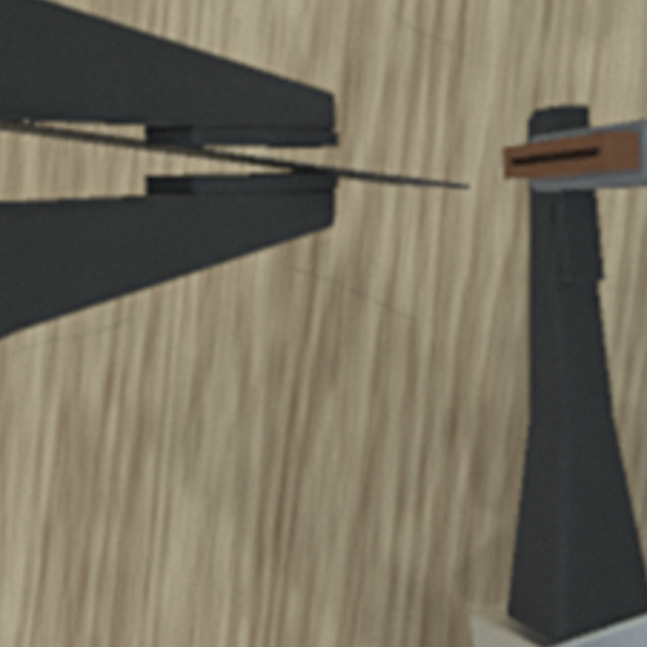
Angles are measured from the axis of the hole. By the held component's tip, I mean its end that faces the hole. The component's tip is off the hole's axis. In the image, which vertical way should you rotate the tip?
Up
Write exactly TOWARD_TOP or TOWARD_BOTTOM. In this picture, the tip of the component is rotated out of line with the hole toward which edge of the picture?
TOWARD_BOTTOM
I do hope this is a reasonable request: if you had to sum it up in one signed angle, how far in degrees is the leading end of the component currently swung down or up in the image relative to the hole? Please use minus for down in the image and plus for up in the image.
-8°
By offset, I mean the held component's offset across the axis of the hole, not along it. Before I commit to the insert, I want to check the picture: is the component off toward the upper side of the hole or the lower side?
It's off toward the lower side in the picture.
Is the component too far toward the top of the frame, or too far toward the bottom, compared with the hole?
Too far toward the bottom
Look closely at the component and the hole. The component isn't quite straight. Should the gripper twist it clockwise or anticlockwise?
anticlockwise
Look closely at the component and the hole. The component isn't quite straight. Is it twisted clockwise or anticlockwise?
clockwise
